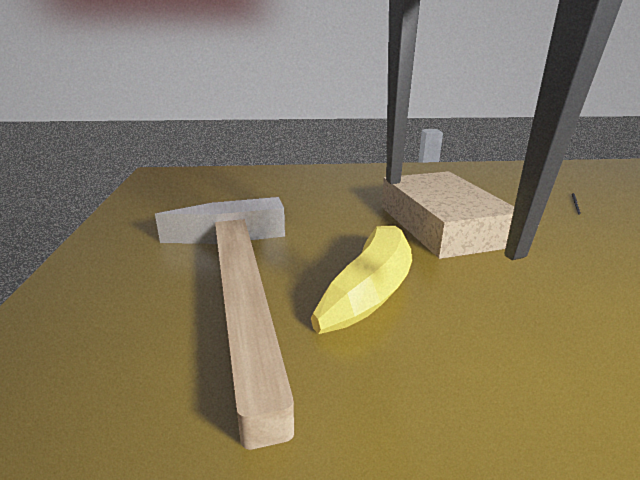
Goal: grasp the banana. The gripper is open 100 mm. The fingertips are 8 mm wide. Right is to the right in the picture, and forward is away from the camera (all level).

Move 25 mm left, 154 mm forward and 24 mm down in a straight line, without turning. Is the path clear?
Yes
